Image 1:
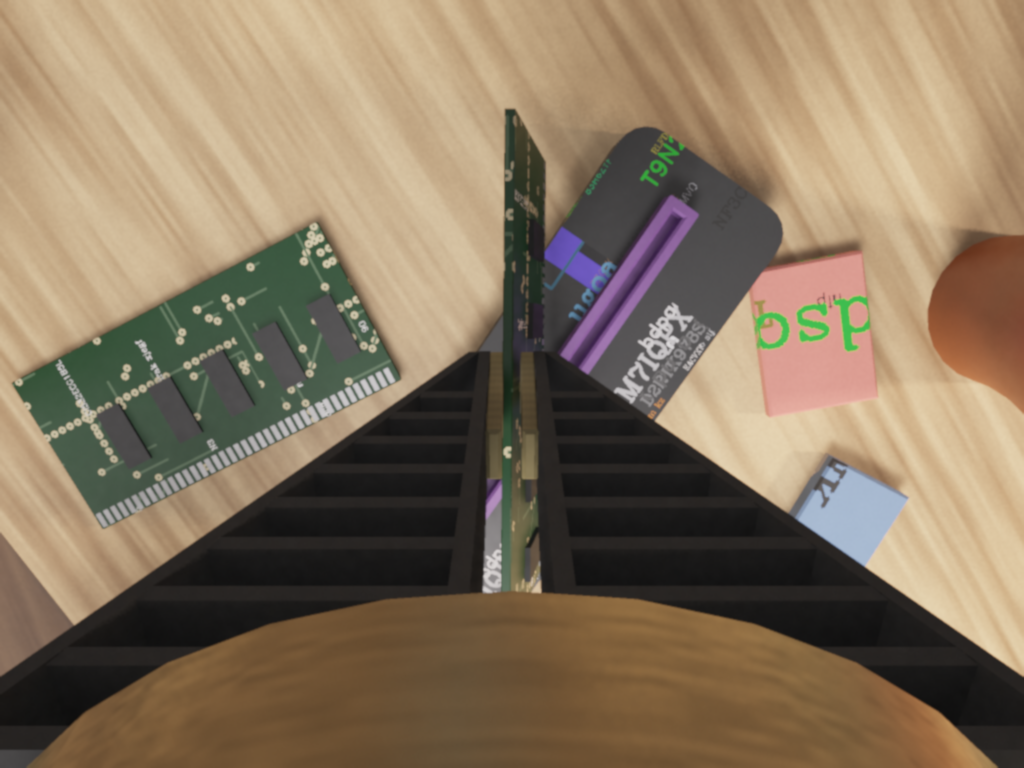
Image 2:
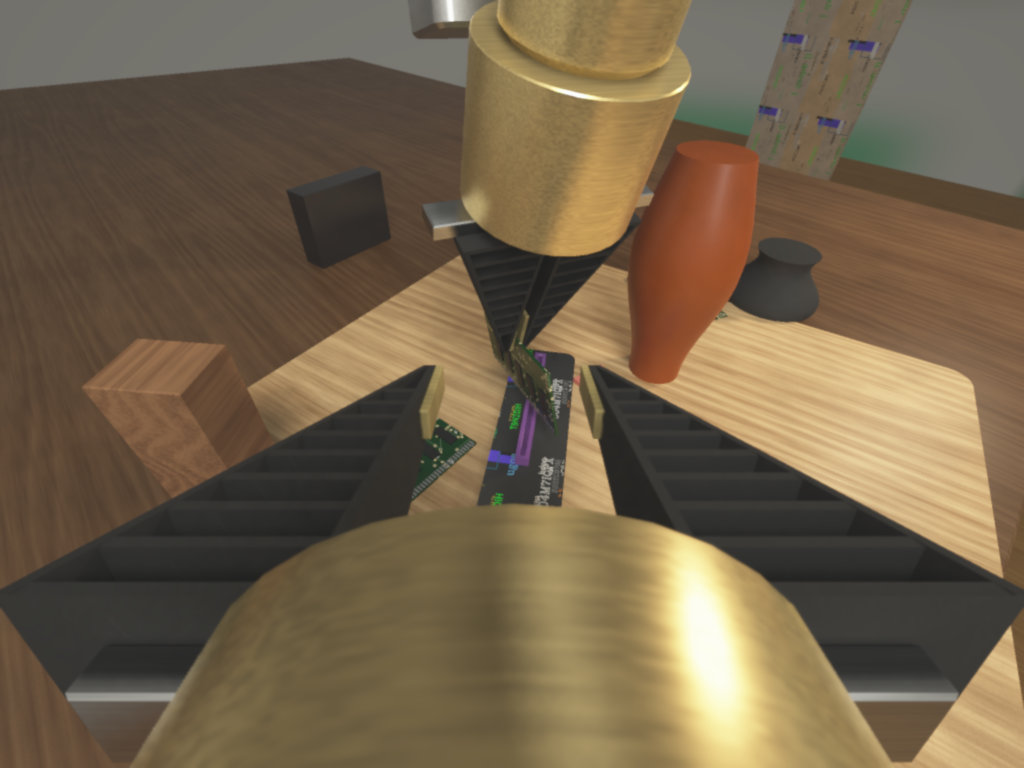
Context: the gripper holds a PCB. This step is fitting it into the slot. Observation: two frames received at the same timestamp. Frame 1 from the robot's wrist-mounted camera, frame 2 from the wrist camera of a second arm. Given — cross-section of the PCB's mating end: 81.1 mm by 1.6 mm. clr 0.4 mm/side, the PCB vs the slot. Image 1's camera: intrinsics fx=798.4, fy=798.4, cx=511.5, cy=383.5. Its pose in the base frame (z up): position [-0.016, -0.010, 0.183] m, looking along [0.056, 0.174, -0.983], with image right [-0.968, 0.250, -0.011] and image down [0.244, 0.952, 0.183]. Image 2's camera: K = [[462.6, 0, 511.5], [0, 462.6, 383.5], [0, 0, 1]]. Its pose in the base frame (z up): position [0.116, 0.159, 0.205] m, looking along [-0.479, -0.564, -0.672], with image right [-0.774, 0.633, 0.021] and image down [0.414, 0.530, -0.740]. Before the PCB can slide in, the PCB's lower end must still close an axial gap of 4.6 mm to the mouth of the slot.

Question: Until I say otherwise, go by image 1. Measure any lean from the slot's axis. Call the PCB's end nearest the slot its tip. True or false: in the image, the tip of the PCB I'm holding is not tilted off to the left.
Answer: True
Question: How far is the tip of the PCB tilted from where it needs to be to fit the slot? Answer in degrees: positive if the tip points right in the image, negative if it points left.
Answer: +8°
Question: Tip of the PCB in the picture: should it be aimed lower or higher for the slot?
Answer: higher
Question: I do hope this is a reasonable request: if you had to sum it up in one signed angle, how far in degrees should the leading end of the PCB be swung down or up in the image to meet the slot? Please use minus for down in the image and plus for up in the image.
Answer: +6°
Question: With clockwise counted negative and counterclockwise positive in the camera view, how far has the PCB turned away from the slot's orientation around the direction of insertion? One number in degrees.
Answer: +34°
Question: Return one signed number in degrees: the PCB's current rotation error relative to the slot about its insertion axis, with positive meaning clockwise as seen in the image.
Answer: -34
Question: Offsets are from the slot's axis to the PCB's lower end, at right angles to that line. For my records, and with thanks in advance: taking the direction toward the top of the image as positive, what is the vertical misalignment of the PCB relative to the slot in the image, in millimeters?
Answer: +4 mm
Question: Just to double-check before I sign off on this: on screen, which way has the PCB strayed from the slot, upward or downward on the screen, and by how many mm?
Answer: Upward, 4 mm
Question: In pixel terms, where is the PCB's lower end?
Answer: [539, 368]
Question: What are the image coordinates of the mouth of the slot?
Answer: [561, 382]
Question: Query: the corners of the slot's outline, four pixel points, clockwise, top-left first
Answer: [670, 215], [680, 222], [461, 537], [451, 531]
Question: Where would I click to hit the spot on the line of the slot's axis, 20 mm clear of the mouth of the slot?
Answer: [567, 402]
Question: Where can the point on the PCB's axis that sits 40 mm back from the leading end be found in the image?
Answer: [507, 383]
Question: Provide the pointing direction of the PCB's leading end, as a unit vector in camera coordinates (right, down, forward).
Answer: [0.16, -0.07, 0.98]
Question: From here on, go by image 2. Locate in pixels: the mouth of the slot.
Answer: [532, 399]
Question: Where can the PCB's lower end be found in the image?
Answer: [522, 391]
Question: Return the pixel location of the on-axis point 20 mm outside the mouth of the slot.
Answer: [534, 372]
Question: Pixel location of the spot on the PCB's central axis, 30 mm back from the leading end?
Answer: [514, 349]
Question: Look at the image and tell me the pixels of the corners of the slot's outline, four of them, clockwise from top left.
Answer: [538, 355], [542, 356], [525, 453], [520, 452]
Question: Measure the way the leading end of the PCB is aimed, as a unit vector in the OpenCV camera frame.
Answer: [0.16, 0.76, 0.64]
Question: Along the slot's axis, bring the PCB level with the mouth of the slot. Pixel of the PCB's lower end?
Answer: [522, 397]
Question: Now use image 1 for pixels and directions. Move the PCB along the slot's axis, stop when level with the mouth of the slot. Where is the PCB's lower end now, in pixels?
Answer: [539, 365]
